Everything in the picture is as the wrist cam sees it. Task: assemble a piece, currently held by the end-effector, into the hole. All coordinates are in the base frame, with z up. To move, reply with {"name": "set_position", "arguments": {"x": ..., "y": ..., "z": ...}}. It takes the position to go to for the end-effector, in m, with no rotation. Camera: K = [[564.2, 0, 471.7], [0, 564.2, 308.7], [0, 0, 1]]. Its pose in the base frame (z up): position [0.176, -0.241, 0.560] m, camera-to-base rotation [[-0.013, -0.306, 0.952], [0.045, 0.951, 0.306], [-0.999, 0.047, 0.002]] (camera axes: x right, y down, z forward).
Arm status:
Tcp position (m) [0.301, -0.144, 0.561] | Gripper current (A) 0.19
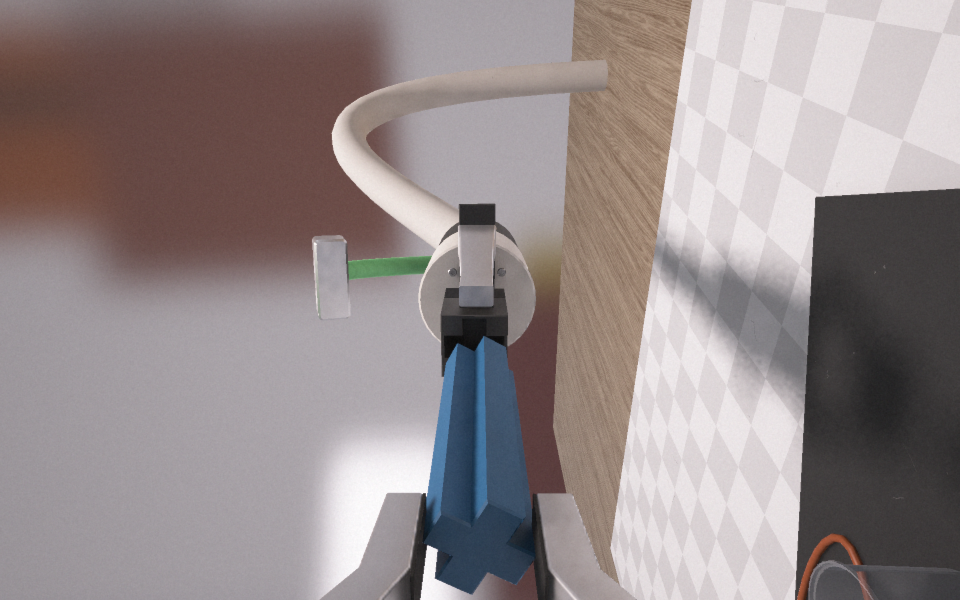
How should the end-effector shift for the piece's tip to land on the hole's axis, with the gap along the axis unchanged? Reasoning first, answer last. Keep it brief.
Now at [0.301, -0.144, 0.561]
Move by [0.000, -0.003, 0.002]
x: 0.301 + 0.000 = 0.301
y: -0.144 - 0.003 = -0.147
z: 0.561 + 0.002 = 0.563
So: {"name": "set_position", "arguments": {"x": 0.301, "y": -0.147, "z": 0.563}}
